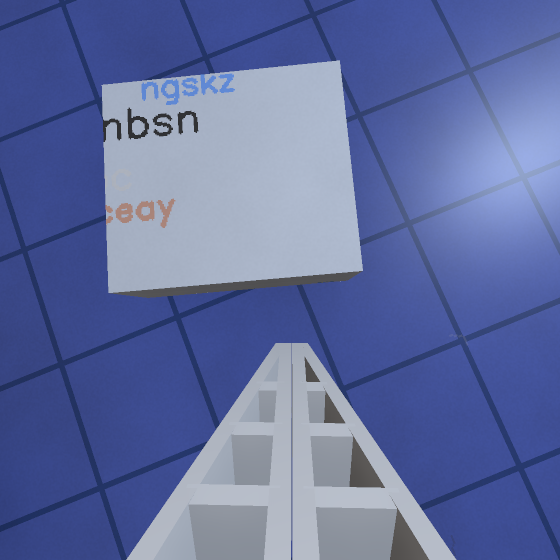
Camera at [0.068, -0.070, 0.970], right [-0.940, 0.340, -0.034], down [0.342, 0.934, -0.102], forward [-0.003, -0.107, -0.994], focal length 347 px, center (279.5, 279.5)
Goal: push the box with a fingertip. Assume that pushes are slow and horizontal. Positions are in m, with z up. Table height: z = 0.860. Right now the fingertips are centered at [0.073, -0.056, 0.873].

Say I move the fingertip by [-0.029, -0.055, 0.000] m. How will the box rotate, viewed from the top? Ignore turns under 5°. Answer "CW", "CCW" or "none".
CCW
